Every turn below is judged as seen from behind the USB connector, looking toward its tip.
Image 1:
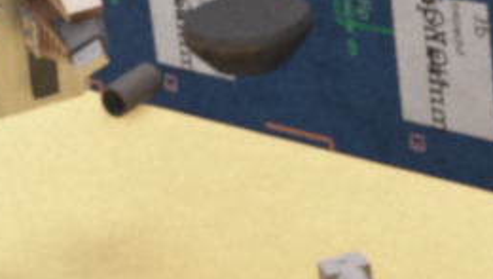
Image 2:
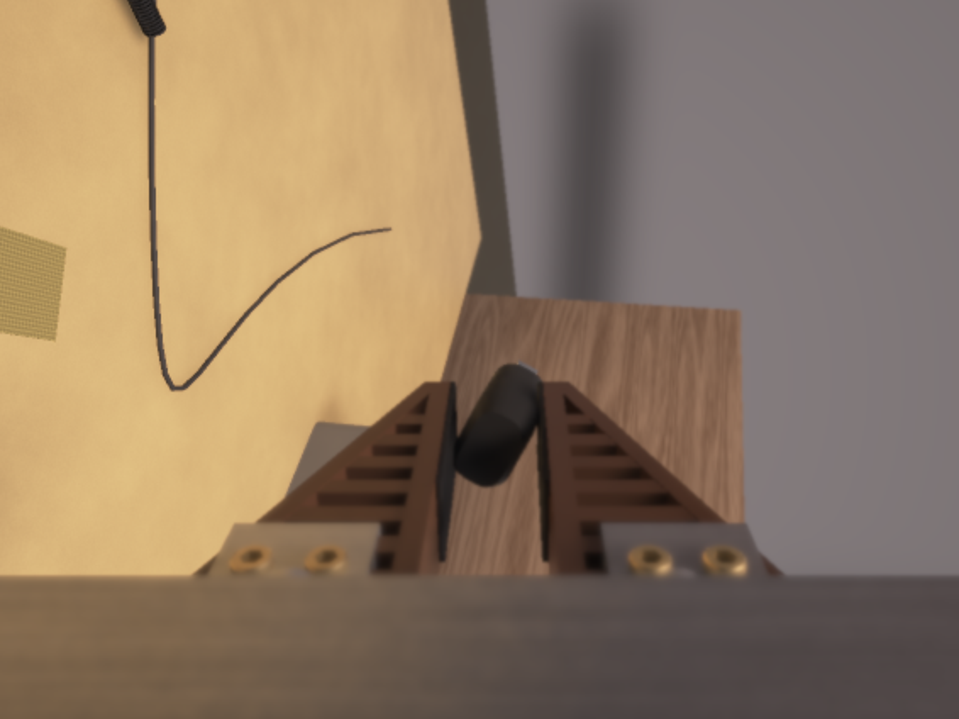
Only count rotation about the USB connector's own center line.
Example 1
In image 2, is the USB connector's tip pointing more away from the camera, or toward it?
Away
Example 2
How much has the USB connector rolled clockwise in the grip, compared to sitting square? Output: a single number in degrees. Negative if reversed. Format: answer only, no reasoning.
28
